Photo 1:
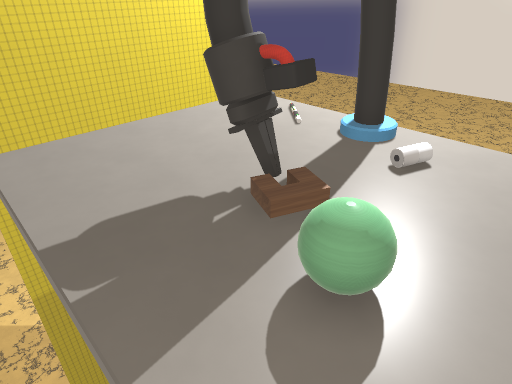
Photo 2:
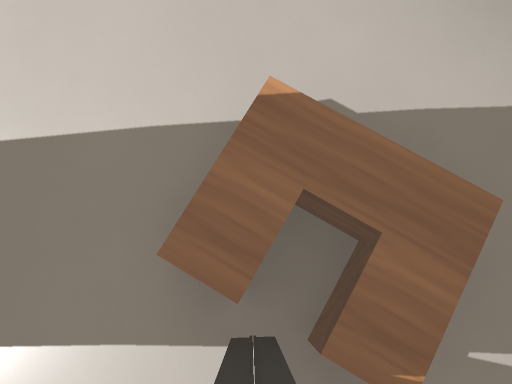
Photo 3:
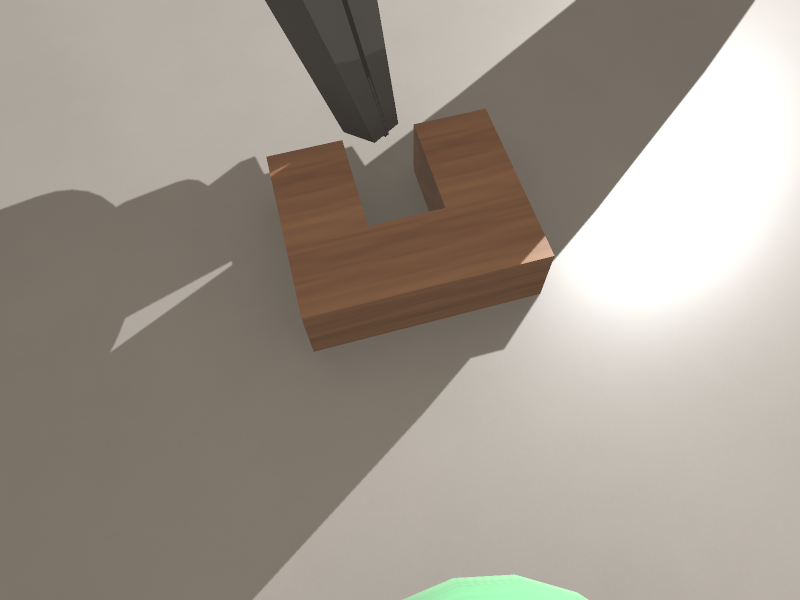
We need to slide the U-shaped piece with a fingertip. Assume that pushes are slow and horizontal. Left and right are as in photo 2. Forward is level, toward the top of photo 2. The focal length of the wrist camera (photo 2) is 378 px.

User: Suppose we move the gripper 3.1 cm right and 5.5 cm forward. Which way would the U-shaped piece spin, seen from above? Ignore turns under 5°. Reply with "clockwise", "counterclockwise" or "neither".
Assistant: neither

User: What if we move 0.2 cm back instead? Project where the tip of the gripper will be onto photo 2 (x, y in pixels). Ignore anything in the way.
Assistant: (253, 372)

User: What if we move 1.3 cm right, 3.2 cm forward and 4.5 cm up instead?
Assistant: (333, 219)

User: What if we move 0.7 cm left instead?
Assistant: (228, 364)

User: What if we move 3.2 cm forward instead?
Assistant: (253, 241)

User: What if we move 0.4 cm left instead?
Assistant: (238, 364)
